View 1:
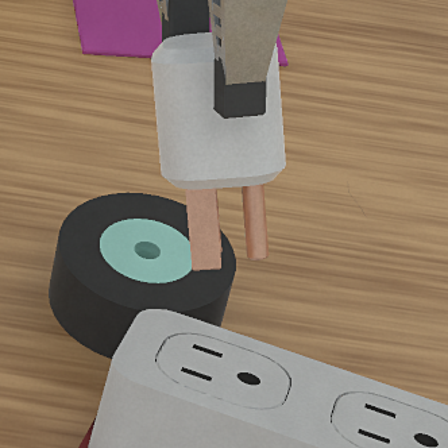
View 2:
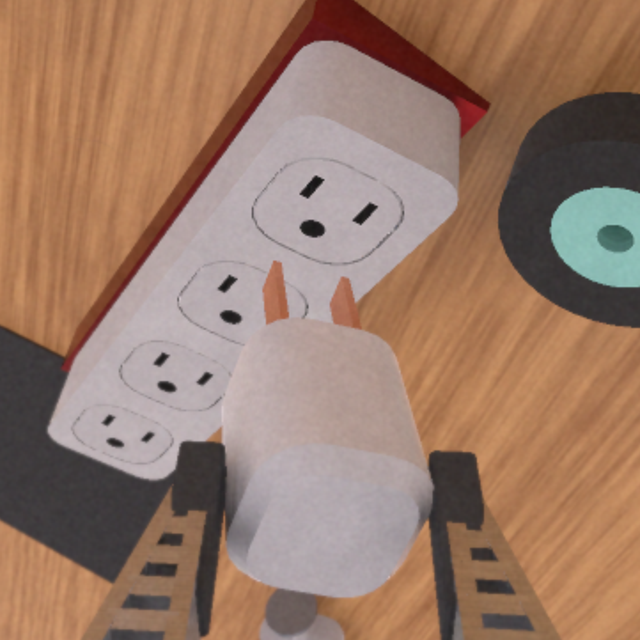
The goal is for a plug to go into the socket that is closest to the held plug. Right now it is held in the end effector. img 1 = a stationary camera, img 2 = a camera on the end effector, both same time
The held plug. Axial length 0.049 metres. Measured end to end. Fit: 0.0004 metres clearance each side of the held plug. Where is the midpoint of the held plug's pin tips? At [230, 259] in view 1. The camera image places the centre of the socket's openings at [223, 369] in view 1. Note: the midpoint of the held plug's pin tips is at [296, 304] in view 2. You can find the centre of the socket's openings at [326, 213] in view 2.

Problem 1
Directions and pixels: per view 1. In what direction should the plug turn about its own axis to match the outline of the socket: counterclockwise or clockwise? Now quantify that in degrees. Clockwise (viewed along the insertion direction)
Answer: 10 degrees clockwise
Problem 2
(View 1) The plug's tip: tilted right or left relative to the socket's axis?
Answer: Right
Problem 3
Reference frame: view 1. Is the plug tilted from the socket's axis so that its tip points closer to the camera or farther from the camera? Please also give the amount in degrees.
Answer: 6 degrees closer
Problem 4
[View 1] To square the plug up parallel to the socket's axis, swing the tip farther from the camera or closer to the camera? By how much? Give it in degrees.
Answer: 6 degrees farther
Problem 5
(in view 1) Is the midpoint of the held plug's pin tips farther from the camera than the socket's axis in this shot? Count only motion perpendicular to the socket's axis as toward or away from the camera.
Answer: No
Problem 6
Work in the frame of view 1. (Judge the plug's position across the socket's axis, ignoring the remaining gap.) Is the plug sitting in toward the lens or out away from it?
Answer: in
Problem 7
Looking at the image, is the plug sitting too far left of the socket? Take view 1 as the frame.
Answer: Yes
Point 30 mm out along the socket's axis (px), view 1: [259, 253]
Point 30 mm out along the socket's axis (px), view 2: [305, 335]
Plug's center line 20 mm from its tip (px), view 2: [308, 383]
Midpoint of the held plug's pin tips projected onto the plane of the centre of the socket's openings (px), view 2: [317, 190]
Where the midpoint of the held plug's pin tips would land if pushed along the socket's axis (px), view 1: [197, 371]
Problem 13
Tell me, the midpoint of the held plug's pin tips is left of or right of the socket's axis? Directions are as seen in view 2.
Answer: Left
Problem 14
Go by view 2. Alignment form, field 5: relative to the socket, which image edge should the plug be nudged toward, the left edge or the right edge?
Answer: Right edge
